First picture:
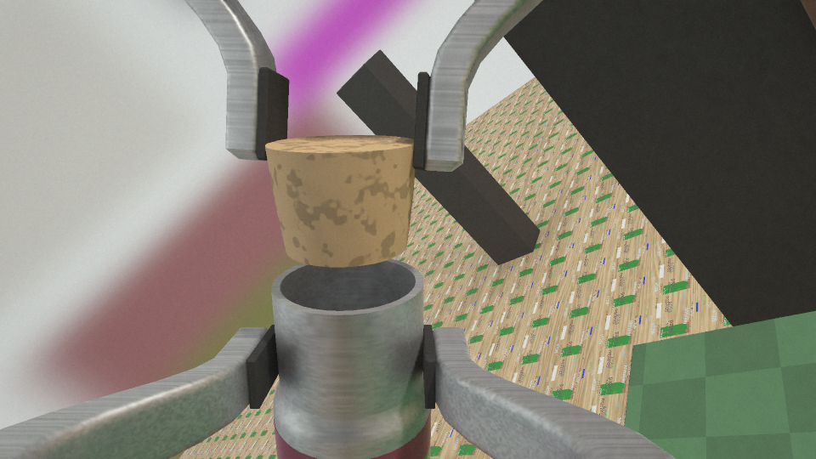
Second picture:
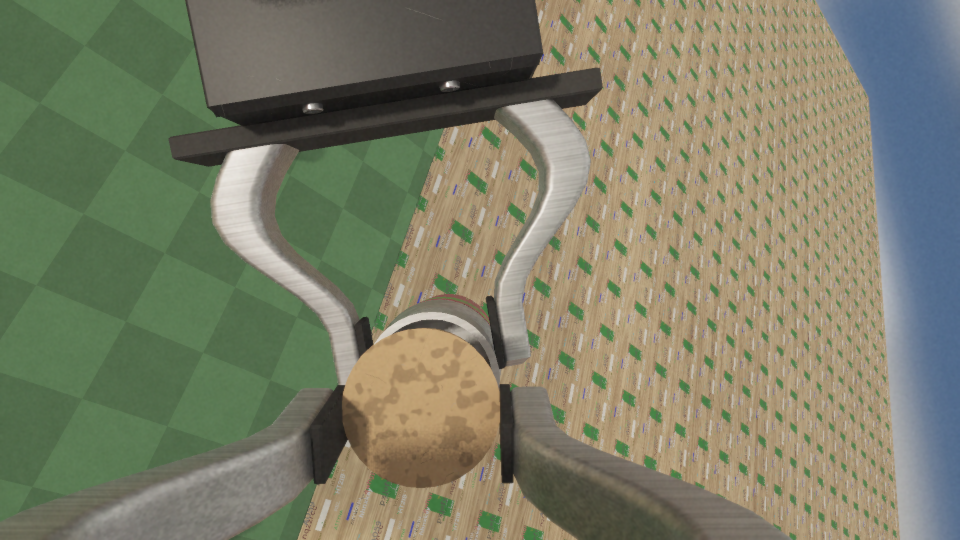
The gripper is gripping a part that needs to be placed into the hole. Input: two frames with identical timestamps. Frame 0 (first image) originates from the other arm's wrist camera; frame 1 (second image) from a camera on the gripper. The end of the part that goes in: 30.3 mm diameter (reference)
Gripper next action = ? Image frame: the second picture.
It's lined up and straight, so guide it straight in.
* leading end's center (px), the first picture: [347, 245]
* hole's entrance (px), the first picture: [348, 280]
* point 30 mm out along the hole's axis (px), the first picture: [343, 152]
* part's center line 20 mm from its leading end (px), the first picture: [343, 158]
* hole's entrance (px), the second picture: [431, 380]
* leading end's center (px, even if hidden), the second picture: [429, 386]
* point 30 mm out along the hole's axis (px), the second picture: [421, 405]
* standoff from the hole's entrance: 8.7 mm
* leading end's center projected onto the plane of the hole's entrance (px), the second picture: [431, 380]
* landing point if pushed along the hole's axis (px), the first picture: [348, 280]
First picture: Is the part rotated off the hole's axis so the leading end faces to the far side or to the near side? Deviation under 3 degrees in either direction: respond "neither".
neither
